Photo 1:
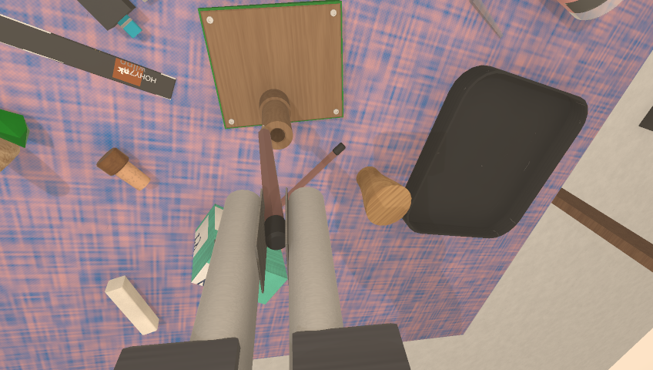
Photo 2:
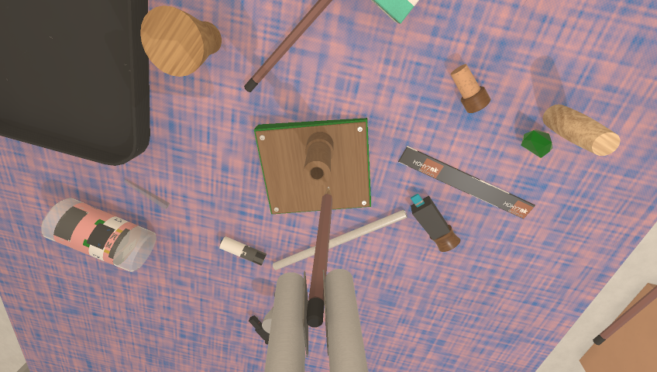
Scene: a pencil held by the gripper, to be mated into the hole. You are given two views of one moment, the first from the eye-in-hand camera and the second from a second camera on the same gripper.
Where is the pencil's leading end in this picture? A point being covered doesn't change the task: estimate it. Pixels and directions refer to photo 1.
(263, 125)
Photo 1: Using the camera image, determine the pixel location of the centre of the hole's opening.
(277, 135)
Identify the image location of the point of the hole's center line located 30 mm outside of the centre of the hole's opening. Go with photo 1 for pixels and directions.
(279, 157)
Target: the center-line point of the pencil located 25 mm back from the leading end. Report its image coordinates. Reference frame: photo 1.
(265, 140)
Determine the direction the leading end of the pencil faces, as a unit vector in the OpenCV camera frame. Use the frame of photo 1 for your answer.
[-0.21, -0.49, 0.85]
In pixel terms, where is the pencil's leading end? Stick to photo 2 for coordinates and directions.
(328, 187)
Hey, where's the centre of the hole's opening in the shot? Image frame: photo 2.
(316, 173)
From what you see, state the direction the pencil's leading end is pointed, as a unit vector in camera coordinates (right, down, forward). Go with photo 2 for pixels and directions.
[0.04, -0.51, 0.86]
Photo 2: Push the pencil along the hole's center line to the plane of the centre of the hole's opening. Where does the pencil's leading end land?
(328, 184)
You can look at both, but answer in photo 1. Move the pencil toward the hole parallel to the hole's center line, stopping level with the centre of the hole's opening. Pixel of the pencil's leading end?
(263, 123)
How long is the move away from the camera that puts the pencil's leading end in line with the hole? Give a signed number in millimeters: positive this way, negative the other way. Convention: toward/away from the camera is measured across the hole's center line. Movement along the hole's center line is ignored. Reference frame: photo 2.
-7.9
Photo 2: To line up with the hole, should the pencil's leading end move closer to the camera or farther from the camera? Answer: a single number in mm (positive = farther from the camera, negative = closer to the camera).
-7.9
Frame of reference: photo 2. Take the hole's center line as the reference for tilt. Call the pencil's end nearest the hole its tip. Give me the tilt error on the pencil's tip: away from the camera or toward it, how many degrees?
Toward the camera, 3°
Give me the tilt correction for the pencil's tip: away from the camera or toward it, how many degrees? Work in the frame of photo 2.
Away from the camera, 3°
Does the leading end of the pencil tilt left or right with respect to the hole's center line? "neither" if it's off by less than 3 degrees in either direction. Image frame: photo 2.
neither
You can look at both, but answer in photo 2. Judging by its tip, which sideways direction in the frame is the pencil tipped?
Right
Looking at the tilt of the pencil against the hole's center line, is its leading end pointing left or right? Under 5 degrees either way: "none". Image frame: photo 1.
none
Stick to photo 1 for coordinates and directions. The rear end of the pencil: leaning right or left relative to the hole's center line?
Right
